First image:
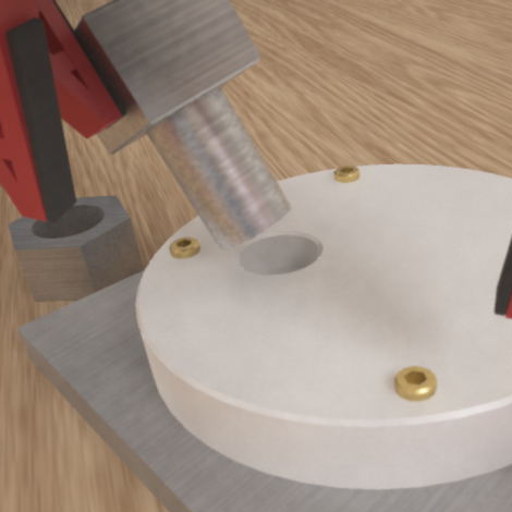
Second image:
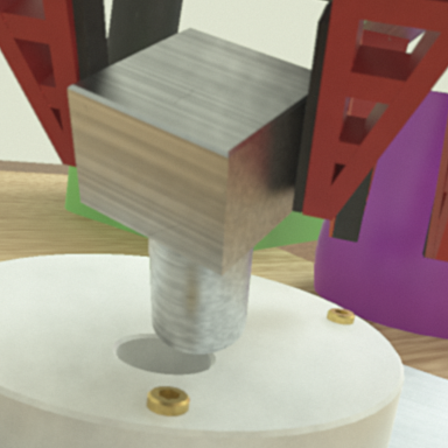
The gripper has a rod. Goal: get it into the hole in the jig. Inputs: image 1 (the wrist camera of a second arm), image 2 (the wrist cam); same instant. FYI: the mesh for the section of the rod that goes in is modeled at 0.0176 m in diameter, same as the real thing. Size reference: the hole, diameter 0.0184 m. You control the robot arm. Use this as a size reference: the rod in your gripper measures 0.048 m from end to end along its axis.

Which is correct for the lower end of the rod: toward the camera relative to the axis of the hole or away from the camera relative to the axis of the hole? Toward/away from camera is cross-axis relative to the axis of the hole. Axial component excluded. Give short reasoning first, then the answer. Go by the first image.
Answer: The first image: tip at (256, 227), hole at (278, 251)
The second image: tip at (199, 317), hole at (164, 352)
Let g be the gap along the axis, d the offset away from the first image's camera, and s the offset to the right in the first image
s ≈ -4.2 mm
In the first image it looks 5.6 mm out along the axis: 0.88 g + 0.48 d + 0.01 s = 5.6
In the second image it looks 5.4 mm across the axis (right is positive): -0.93 d - 0.36 s = 5.4
Solving: g = 8.7 mm, d = -4.2 mm
Final answer: Toward
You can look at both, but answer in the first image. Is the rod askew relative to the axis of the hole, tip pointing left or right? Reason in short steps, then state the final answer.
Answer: Tip at (256, 227)
30 mm back along its center line: (176, 98)
If it were straight, that would be at (233, 84)
The difference has a component of 61.4 px left
At about 5.22 px/mm, that's 61.4 / 5.22 = 11.8 mm
Its rear end leans asin(11.8 / 30) = 23° that way, so its tip points right
Final answer: Right
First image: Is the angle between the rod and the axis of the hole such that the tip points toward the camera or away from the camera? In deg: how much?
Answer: 17 degrees toward
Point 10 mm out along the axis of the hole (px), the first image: (273, 211)
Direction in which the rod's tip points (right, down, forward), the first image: [0.50, 0.81, 0.31]
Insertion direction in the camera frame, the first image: [0.10, 0.81, 0.58]
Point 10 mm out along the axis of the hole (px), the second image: (171, 303)
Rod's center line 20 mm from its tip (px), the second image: (201, 234)
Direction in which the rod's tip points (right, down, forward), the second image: [-0.05, 0.76, 0.65]
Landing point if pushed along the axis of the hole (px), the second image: (192, 361)
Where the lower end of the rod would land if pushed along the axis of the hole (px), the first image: (261, 263)
